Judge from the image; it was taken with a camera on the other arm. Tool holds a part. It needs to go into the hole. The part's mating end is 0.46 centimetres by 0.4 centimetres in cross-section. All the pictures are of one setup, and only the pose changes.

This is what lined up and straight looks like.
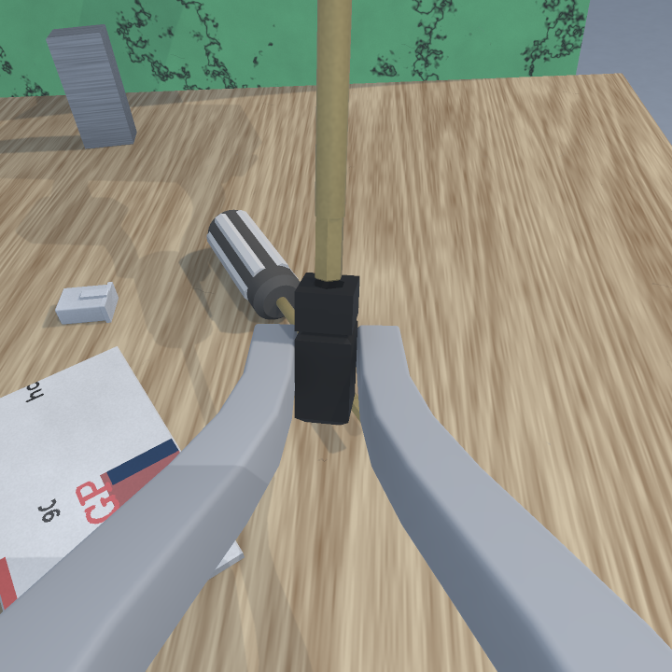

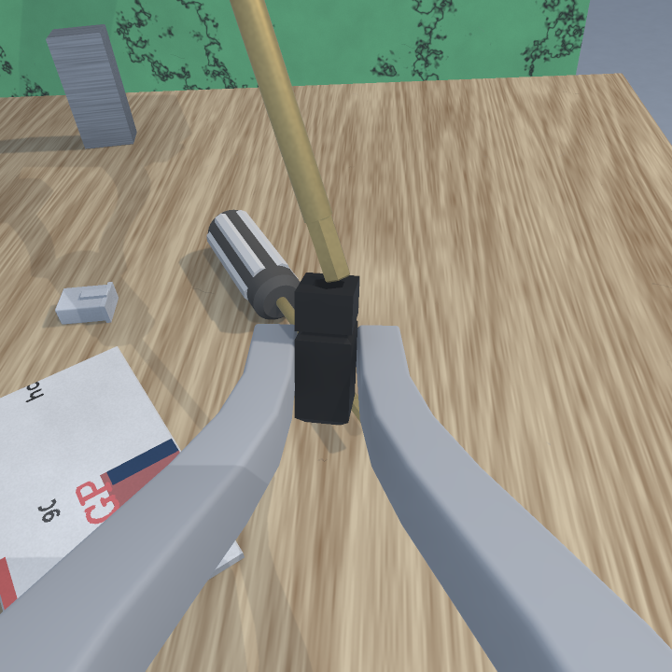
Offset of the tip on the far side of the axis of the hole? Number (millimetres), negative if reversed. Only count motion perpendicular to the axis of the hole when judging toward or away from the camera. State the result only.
0.7

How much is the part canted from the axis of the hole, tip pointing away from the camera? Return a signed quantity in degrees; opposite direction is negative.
-4

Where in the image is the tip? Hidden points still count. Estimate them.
[338, 277]

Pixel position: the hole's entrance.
[328, 283]

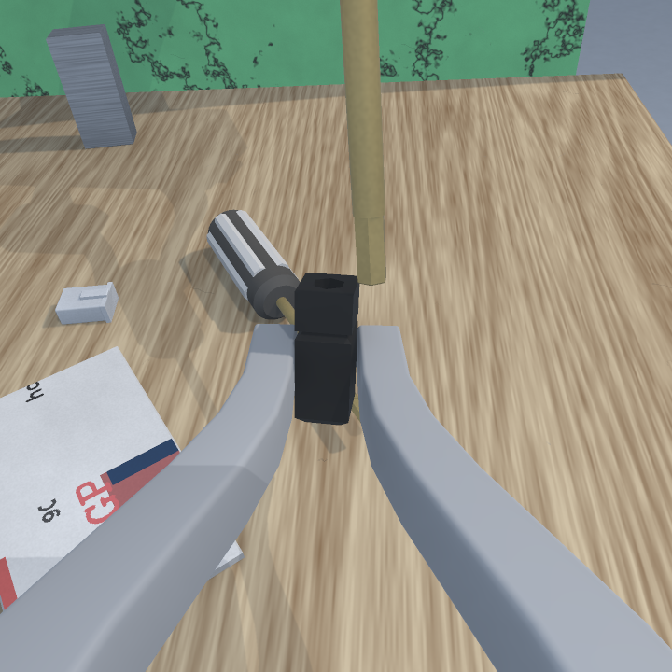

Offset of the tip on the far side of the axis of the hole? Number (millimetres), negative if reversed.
-7.0

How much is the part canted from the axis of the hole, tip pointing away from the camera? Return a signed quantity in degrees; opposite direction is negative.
1

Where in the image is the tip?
[372, 281]

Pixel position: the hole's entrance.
[328, 283]

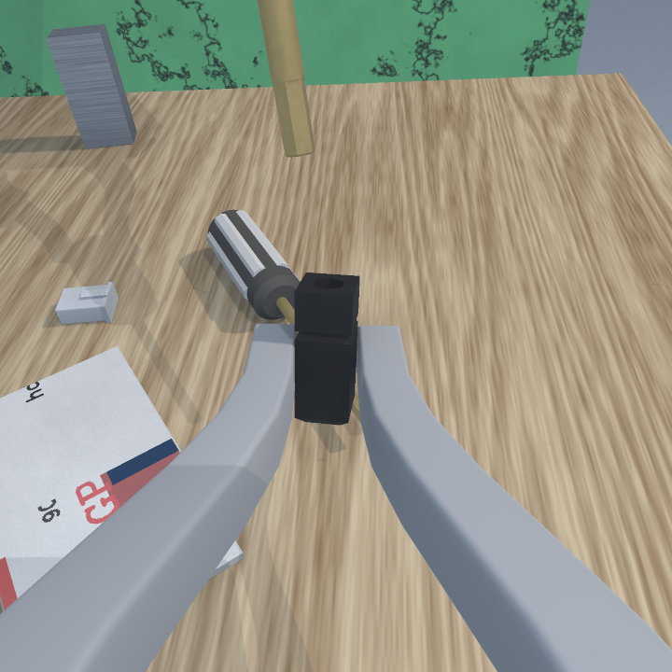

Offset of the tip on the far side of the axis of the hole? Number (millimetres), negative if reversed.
-1.9

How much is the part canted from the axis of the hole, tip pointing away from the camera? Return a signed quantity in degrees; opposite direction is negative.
-1

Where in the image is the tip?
[300, 154]

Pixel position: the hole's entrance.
[328, 283]
